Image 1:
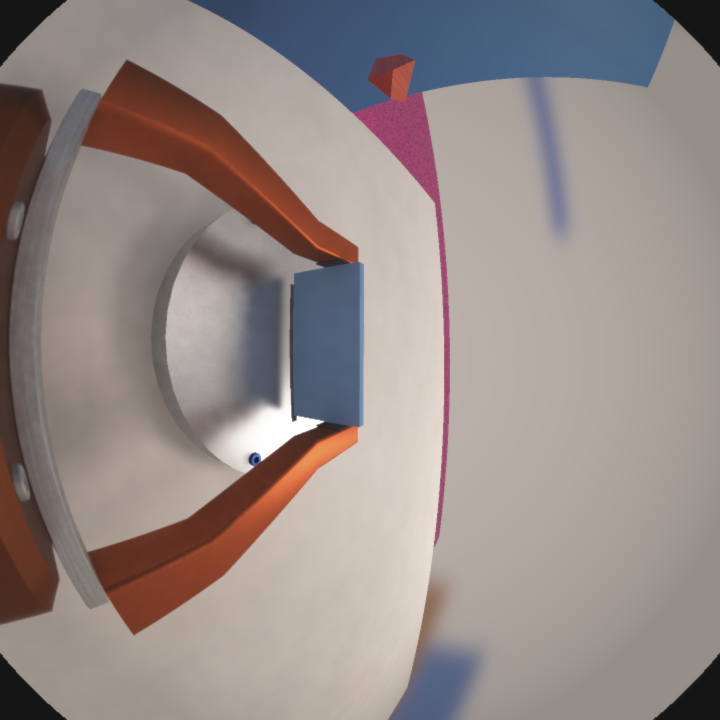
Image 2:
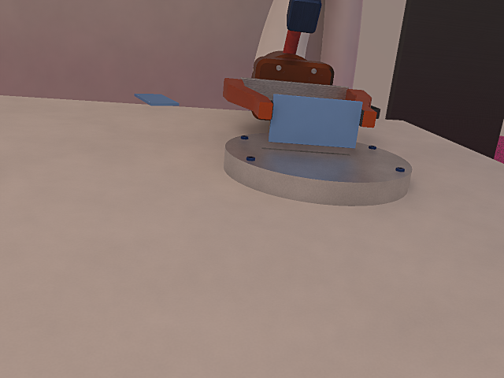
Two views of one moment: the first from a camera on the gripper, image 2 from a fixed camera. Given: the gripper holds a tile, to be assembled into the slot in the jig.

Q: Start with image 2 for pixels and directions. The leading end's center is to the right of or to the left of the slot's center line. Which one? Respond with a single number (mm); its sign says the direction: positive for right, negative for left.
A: +3.6
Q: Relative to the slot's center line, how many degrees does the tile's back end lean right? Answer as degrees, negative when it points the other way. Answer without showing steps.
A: 0
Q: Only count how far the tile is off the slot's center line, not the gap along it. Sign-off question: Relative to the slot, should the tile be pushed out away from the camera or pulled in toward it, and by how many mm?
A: In toward the camera, 4.6 mm
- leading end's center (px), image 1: (295, 344)
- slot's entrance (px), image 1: (292, 353)
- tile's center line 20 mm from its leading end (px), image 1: (329, 344)
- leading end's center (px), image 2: (311, 144)
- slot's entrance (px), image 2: (306, 151)
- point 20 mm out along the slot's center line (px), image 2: (309, 125)
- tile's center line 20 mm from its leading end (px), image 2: (315, 119)
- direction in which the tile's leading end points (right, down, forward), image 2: [-0.10, 0.95, 0.31]
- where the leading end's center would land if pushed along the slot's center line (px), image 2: (311, 150)
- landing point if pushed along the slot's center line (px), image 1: (287, 344)
